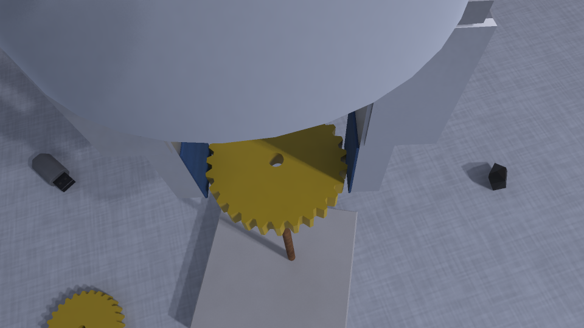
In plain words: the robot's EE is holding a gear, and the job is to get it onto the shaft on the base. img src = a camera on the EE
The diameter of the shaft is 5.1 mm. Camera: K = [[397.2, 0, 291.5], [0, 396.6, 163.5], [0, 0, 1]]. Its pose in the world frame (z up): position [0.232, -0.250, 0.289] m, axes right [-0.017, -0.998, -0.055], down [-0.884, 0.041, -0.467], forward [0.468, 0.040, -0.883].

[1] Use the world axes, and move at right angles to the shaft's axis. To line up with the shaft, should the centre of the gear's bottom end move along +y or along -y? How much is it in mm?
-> 2.2 mm +y
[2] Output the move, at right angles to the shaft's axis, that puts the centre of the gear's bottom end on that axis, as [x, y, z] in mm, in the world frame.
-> [1.5, 2.2, 0.0]
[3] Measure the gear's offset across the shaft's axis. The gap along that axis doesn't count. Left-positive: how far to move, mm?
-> 1.9 mm
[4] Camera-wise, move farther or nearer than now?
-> Farther
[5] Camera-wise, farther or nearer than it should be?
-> Nearer
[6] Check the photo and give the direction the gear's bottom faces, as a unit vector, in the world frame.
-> [0.04, 0.01, -1.00]
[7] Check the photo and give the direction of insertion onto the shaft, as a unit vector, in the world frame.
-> [0.00, 0.00, -1.00]
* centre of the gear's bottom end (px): [277, 170]
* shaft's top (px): [286, 231]
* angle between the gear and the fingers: 2.2°
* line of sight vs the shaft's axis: 18.7°
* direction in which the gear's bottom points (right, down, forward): [0.05, 0.44, 0.90]
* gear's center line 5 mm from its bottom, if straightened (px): [276, 163]
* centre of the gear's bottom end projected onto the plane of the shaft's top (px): [290, 233]
